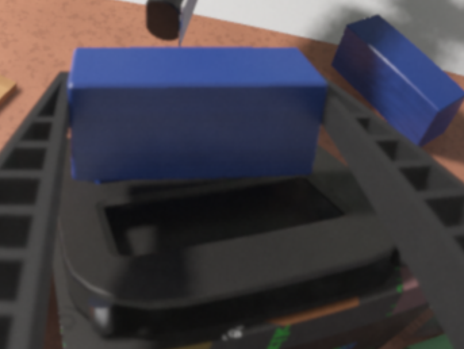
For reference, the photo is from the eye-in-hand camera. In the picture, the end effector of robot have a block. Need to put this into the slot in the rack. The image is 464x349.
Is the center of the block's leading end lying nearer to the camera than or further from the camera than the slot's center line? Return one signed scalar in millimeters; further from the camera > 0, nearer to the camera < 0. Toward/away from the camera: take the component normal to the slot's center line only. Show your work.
Leading end at (190, 154), slot at (224, 209)
Gap along the axis ≈ 12.6 mm
Pushed straight in, it lands at (189, 202)
Its miss has a component of 7.2 px further from the camera
Scale that way ≈ 2.05 px/mm
Offset = 7.2 / 2.05 = 3.5 mm
Answer: +3.5

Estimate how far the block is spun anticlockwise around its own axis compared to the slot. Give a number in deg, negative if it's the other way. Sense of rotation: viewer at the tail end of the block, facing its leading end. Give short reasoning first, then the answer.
Across its leading end, its midline runs from (77, 155) to (296, 151)
Matched to the slot, that would run from (78, 166) to (290, 142)
So it's rolled about 10° clockwise
Answer: -10

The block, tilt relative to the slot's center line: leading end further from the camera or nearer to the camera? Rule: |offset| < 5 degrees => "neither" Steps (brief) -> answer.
If it were straight, the block would be seen about 66° from end-on
It's seen about 59° from end-on
Its tail end leans 66 - 59 = 7° nearer to the camera, so its leading end points further from the camera
Answer: Further

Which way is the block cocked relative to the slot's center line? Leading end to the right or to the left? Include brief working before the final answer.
Leading end at (190, 154)
20 mm back along its center line: (195, 74)
If it were straight, that would be at (189, 70)
The difference has a component of 5.7 px to the right
At about 4.59 px/mm, that's 5.7 / 4.59 = 1.2 mm
Its tail end leans asin(1.2 / 20) = 3° that way, so its leading end points to the left
Answer: Left

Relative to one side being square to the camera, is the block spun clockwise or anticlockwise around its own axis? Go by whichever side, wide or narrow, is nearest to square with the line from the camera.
Anticlockwise
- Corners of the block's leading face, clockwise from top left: (79, 134), (285, 131), (309, 174), (75, 180)
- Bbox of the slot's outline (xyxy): [102, 173, 348, 254]
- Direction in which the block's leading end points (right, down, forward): [0.00, 0.91, 0.42]
